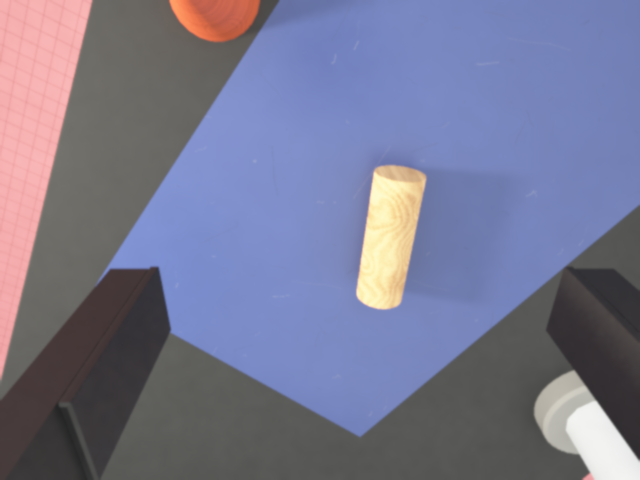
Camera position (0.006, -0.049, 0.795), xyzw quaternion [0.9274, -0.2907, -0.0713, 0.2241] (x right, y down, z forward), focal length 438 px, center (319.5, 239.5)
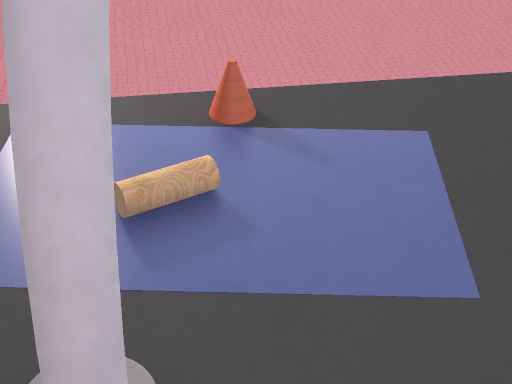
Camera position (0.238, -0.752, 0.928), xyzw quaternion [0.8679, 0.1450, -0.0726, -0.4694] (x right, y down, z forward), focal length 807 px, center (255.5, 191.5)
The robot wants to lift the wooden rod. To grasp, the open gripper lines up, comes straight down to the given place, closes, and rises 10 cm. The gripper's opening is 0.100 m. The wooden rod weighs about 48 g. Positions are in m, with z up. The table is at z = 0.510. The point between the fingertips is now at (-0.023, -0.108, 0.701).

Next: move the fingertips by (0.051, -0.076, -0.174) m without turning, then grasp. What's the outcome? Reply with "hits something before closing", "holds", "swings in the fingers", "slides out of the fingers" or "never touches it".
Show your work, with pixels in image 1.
Open fingertips: (391, 186) and (546, 186)
Their height above the table: 0.018 m
Way in: a finger hits the wooden rod at (392, 208).
Answer: hits something before closing

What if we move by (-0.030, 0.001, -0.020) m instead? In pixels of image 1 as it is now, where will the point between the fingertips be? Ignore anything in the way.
(272, 305)

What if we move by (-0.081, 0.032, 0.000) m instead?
(53, 357)

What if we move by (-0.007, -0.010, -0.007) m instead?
(355, 319)

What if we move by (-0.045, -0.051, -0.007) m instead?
(326, 449)

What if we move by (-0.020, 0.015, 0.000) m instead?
(264, 296)

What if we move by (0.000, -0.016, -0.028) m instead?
(378, 281)

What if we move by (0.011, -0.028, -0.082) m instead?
(400, 222)
